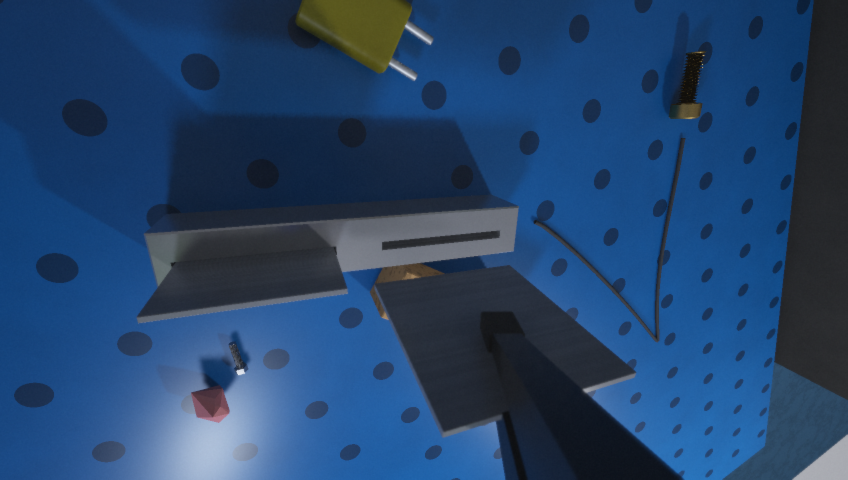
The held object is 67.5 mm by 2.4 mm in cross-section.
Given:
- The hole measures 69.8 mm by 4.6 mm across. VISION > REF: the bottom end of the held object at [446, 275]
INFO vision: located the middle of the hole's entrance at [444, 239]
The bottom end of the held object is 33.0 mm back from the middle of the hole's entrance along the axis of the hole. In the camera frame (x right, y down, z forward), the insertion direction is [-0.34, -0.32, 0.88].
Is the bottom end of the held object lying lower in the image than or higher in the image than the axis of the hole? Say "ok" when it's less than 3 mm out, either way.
Lower
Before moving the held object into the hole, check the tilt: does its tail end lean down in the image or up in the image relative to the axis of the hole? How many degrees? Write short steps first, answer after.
Leading end at [446, 275]
30 mm back along its center line: [477, 313]
If it were straight, that would be at [477, 307]
The difference has a component of 6.5 px down in the image
At about 2.25 px/mm, that's 6.5 / 2.25 = 2.9 mm
Its tail end leans asin(2.9 / 30) = 6° that way, so its leading end points up in the image
Answer: Down, 6°
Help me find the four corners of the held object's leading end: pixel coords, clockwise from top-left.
[375, 283], [508, 264], [507, 269], [375, 288]
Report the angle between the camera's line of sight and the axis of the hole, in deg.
30°
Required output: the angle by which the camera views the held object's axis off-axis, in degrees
40°
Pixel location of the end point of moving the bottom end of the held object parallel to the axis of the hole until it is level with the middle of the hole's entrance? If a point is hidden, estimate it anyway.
[422, 250]
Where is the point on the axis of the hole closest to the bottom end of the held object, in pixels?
[471, 262]
